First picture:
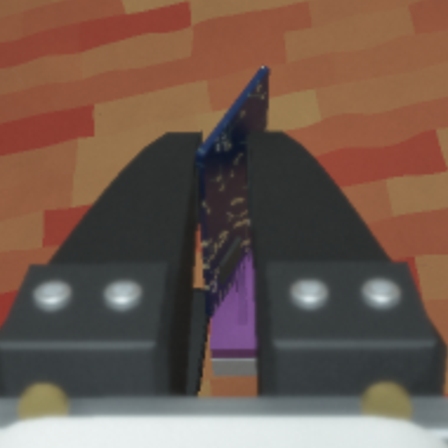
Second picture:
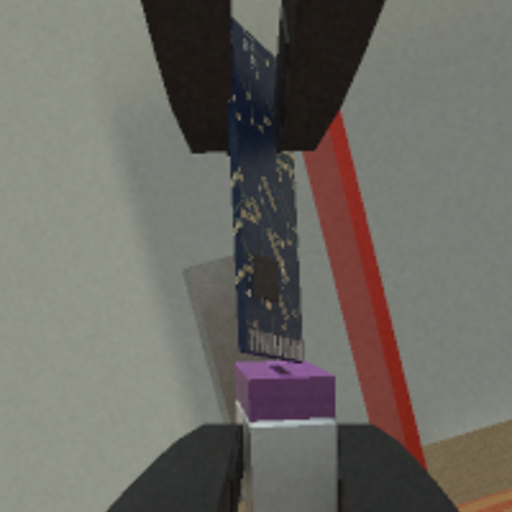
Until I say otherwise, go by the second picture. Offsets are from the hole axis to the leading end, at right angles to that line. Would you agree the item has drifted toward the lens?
Yes

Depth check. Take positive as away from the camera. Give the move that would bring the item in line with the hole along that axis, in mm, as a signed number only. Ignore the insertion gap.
+2

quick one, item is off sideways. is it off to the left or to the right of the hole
to the left

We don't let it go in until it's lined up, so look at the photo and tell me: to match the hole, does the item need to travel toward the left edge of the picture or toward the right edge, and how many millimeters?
Toward the right edge, 1 mm

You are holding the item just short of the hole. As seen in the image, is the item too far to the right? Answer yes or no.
No

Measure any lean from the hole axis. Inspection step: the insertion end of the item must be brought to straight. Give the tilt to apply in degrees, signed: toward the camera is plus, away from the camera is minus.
-10°
